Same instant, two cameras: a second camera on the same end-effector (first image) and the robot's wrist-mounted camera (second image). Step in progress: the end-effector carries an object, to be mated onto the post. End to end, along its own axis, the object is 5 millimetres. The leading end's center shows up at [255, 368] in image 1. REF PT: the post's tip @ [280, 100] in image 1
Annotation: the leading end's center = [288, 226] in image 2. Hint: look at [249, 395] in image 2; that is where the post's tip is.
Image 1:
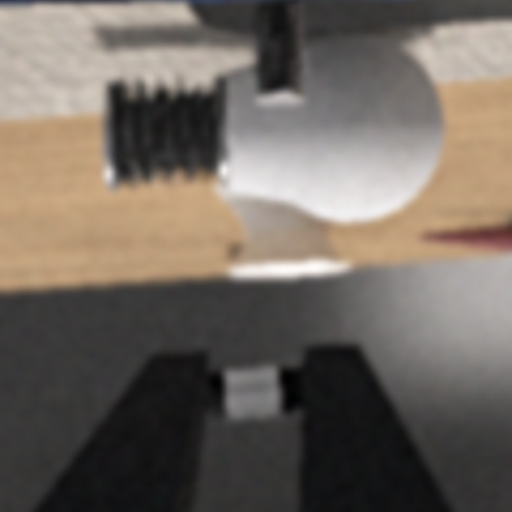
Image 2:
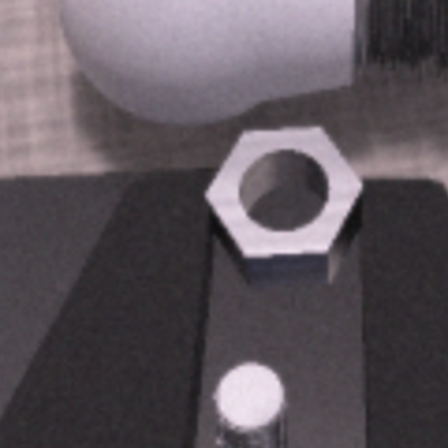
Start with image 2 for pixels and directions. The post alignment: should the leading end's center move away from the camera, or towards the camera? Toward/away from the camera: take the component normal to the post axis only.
away
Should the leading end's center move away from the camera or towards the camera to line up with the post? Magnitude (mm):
away, 1.3 mm
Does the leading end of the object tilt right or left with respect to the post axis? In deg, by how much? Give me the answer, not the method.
right, 2 degrees
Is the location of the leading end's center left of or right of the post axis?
right
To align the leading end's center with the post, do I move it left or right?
left
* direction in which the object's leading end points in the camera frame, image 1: [-0.09, -0.96, 0.27]
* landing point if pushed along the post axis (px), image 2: [293, 408]
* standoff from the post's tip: 29.6 mm
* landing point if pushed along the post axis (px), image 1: [247, 100]
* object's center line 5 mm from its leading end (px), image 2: [284, 190]
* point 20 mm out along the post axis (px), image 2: [242, 278]
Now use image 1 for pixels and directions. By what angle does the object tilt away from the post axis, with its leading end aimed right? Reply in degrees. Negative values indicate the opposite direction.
-2
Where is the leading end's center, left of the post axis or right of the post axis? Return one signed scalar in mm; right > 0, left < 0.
-3.7
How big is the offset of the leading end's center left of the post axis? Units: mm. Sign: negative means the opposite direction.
3.7
